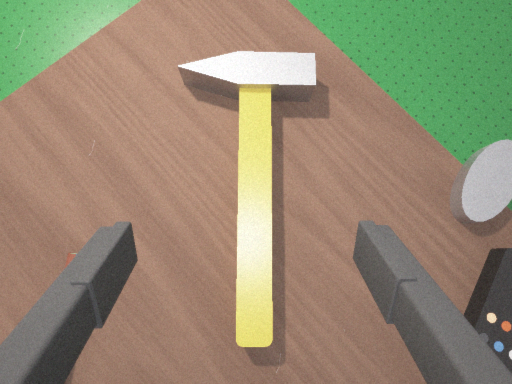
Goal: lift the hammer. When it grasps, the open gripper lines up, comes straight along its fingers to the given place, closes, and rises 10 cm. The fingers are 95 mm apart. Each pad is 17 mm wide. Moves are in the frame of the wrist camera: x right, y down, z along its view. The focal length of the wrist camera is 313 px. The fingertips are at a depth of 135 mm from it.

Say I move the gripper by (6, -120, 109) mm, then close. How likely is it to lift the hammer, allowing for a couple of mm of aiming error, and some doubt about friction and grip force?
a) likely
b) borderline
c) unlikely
c

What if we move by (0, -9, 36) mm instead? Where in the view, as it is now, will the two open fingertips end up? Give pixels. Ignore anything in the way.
(160, 215) and (334, 214)

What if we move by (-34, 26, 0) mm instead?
(56, 303) and (277, 300)

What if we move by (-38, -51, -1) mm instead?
(44, 122) and (267, 123)

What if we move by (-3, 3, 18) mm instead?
(143, 241) and (337, 239)

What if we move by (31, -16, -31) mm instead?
(191, 207) and (473, 206)

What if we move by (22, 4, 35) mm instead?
(200, 238) and (374, 237)

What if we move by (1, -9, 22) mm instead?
(154, 215) and (343, 214)

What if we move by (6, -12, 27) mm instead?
(167, 209) and (350, 208)
